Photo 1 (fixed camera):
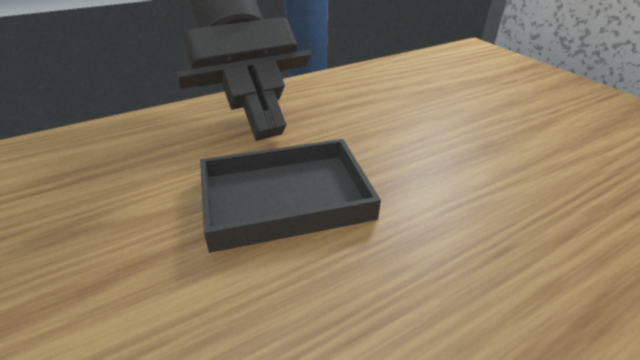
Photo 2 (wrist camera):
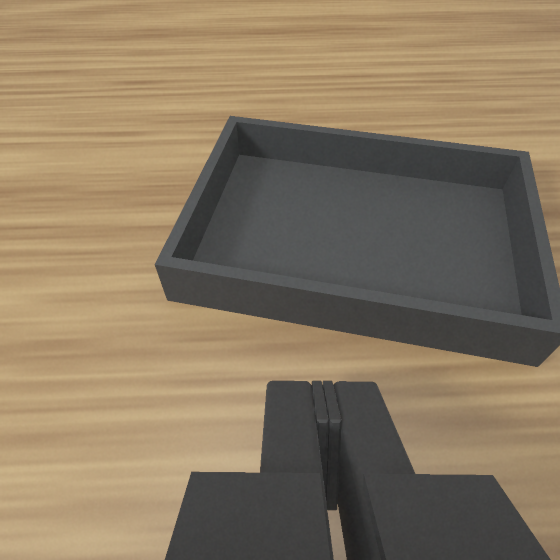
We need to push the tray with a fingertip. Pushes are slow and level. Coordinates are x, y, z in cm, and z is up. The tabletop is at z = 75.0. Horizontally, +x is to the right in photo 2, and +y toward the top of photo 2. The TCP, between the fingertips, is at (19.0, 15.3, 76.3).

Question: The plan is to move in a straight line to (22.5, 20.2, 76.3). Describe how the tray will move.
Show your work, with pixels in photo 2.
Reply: The push goes from (320, 420) to (421, 271).
In photo 2, it goes mostly up.
The center of mass is at (357, 228). Projected to the push's height, it's at (360, 215).
The push's line passes right of the center of mass.
Pushing up, right of the center of mass, turns it counterclockwise.
Answer: It slides, and turns counterclockwise by about 20° (seen from above).
